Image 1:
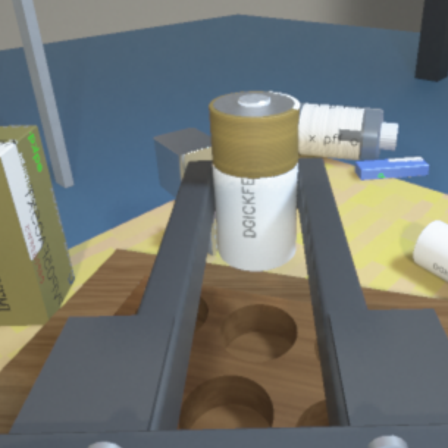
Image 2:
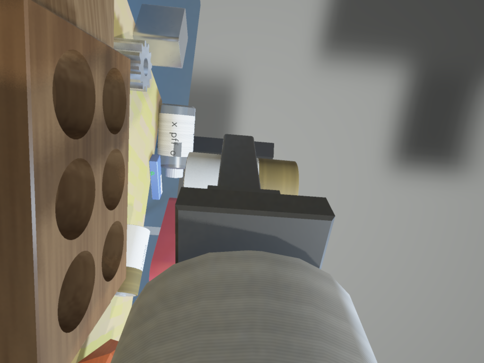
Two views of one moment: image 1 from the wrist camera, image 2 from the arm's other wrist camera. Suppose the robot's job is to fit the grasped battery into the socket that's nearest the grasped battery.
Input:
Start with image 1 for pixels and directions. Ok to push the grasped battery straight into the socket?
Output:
Not yet. Shift the grasped battery 6 mm toward the viewer. Then guide it straight in.

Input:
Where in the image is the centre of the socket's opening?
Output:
(258, 330)

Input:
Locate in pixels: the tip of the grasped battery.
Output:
(257, 247)

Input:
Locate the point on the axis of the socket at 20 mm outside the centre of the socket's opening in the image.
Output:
(257, 285)

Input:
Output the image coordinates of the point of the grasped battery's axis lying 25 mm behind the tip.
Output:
(255, 180)

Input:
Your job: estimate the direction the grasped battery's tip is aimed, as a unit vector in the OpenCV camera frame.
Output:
[0.01, 0.90, 0.45]

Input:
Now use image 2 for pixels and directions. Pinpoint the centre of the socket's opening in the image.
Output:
(114, 179)

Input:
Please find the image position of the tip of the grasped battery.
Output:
(187, 179)

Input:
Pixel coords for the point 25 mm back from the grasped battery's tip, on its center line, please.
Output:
(240, 184)

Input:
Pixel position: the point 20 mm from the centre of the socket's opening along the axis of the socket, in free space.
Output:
(160, 183)

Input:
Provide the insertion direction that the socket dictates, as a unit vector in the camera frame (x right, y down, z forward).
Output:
[-1.00, -0.08, -0.05]

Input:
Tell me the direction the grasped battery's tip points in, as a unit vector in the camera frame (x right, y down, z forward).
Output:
[-0.99, -0.09, -0.05]

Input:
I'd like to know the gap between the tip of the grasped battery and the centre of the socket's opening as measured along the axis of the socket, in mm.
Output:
31

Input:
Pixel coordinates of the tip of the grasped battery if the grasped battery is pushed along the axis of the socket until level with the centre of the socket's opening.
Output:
(119, 174)

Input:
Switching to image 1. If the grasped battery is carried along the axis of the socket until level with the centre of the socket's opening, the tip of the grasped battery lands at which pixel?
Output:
(259, 318)

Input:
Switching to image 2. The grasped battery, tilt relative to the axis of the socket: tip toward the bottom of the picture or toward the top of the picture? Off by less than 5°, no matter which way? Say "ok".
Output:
ok

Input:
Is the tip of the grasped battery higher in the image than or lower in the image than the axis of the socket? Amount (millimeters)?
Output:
3 mm higher

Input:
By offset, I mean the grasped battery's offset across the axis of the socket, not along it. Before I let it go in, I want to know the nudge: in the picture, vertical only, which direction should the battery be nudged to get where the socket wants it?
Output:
Down
